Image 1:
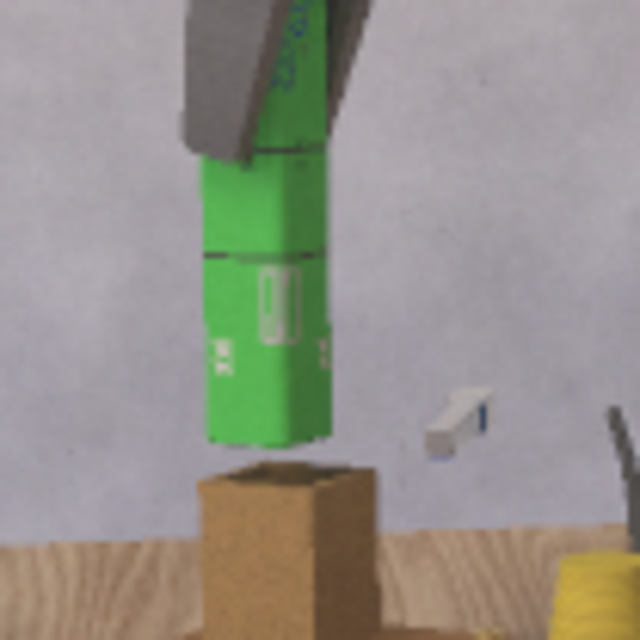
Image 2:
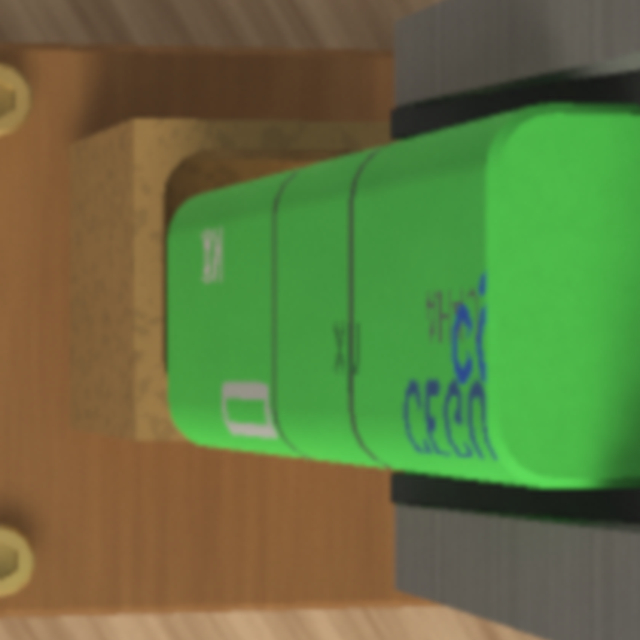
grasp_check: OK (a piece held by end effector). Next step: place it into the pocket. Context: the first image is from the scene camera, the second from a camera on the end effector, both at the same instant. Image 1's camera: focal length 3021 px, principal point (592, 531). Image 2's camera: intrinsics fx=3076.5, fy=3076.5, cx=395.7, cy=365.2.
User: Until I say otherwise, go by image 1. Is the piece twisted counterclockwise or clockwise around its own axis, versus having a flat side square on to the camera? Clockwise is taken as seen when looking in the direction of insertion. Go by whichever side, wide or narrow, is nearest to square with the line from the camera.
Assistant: Clockwise
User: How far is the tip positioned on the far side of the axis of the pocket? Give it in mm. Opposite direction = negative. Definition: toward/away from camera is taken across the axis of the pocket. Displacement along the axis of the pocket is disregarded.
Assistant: -1.9
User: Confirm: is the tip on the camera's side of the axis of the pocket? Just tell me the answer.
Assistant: Yes
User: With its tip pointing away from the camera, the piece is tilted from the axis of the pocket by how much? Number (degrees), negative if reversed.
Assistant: 0
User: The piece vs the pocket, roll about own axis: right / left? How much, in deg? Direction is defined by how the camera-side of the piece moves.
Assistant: 0°
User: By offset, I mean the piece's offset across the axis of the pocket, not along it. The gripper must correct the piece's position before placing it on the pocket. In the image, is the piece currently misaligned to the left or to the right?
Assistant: To the left
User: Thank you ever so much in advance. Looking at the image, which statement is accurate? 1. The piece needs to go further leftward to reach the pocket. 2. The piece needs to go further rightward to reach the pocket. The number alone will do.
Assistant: 2
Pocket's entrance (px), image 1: (288, 474)
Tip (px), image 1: (270, 439)
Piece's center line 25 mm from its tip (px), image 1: (267, 316)
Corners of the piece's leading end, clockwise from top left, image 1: (204, 442), (255, 428), (335, 435), (285, 449)
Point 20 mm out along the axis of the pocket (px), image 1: (284, 377)
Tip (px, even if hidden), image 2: (290, 320)
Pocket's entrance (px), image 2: (291, 279)
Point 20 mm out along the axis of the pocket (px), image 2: (348, 274)
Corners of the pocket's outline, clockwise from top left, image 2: (162, 147), (416, 150), (417, 408), (163, 411)
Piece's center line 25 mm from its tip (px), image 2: (370, 315)
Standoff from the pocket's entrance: 7.7 mm
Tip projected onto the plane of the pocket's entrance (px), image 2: (270, 320)
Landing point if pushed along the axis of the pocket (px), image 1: (271, 476)
